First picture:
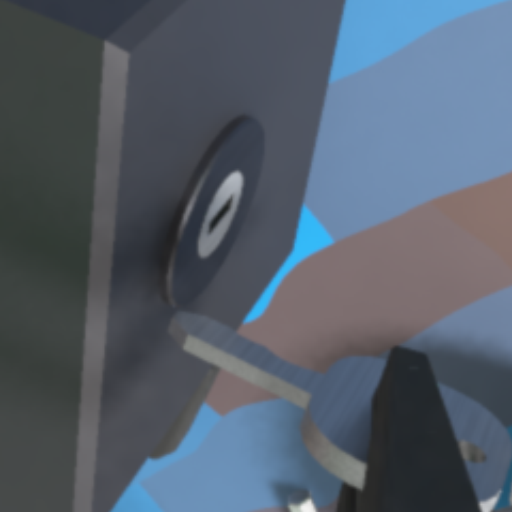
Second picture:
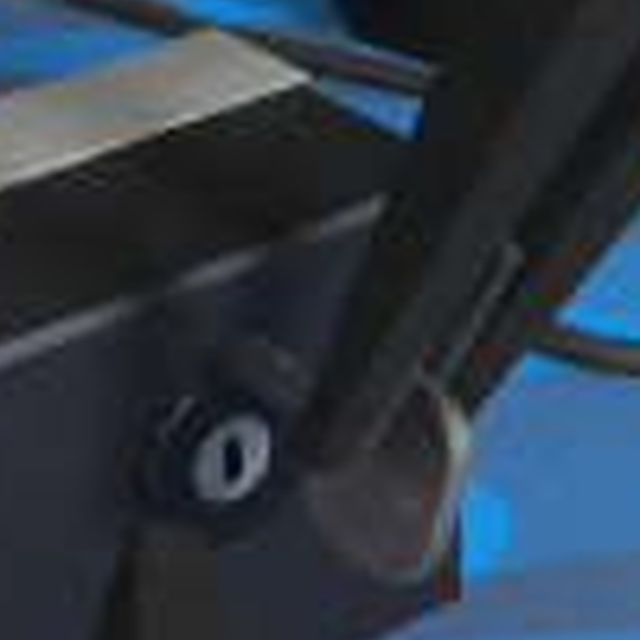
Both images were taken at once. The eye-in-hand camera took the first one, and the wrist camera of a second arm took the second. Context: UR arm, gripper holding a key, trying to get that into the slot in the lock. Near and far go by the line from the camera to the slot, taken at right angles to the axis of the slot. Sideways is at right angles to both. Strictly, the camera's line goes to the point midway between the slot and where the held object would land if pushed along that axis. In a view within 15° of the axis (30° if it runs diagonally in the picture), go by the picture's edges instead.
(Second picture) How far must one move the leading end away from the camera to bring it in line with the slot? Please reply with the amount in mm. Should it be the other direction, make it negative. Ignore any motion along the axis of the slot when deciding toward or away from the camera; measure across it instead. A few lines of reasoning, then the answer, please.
The second picture: leading end at [236, 348], slot at [233, 459]
The first picture: leading end at [173, 320], slot at [220, 214]
Let g be the gap along the axis, d the offset away from the second picture's camera, and s the offset downward in the second picture
s ≈ -11.8 mm
In the second picture it looks -7.7 mm out along the axis: 0.73 g + 0.68 d + 0.02 s = -7.7
In the first picture it looks 13.8 mm across the axis (down is positive): -1.0 d + 0.06 s = 13.8
Solving: g = 3.3 mm, d = -14.5 mm
=> 14.5
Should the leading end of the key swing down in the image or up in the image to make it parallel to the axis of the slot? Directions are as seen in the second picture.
Down
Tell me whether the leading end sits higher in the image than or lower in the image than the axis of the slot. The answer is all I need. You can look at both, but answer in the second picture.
Higher
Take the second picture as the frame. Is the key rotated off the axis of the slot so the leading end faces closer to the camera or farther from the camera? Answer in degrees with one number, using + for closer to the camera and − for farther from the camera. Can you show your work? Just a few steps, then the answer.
If it were straight, the key would be seen about 45° from end-on
It's seen about 44° from end-on
Its back end leans 45 - 44 = 1° closer to the camera, so its leading end points farther from the camera
=> -1
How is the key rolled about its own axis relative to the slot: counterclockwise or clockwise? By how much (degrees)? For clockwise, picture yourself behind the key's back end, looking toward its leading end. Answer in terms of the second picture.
Hard to tell from this view: probably between 27 degrees clockwise and 5 degrees counterclockwise. I'd look again from closer, or from another side.
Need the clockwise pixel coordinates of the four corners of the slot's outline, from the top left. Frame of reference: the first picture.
[233, 191], [230, 207], [207, 237], [209, 221]
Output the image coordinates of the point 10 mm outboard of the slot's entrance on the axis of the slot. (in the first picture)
[289, 243]
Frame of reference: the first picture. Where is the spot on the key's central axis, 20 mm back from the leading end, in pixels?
[323, 393]
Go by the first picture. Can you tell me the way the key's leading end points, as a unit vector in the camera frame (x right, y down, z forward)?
[-0.90, -0.41, 0.13]
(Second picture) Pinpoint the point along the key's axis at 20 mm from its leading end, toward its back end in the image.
[328, 421]
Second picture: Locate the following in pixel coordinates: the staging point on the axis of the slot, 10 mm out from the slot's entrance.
[280, 493]
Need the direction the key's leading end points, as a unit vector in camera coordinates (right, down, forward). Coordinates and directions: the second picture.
[-0.49, -0.38, 0.79]
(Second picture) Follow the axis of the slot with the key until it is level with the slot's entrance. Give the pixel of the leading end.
[220, 337]
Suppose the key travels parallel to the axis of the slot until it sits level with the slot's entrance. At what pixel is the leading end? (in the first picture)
[148, 309]
